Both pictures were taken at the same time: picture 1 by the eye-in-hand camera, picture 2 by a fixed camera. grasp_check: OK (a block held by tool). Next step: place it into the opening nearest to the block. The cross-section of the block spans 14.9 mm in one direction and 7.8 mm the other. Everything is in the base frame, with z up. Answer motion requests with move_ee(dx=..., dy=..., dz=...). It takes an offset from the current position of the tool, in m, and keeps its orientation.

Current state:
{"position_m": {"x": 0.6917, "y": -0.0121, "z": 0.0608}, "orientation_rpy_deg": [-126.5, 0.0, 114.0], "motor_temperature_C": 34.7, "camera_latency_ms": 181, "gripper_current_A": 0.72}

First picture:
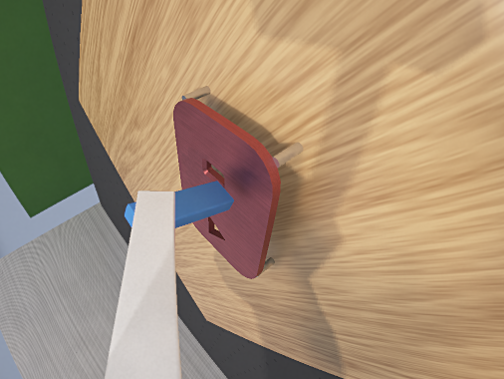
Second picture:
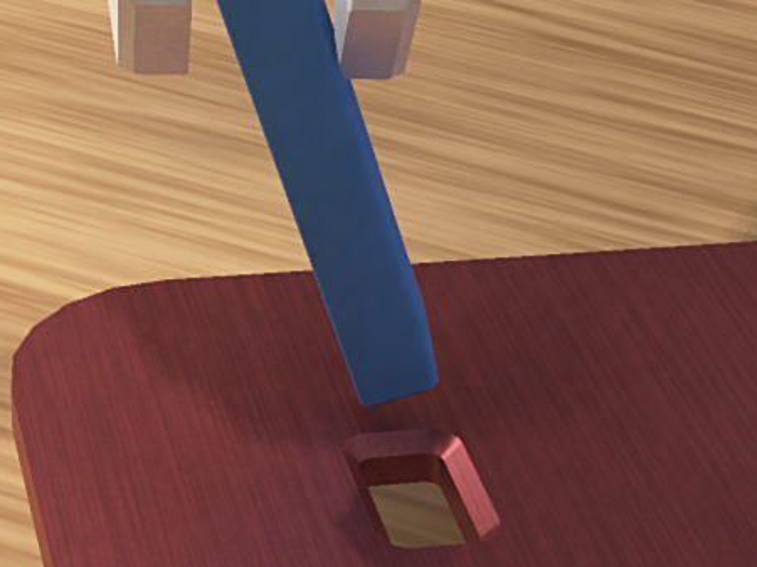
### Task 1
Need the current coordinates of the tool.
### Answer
{"x": 0.6917, "y": -0.0121, "z": 0.0608}
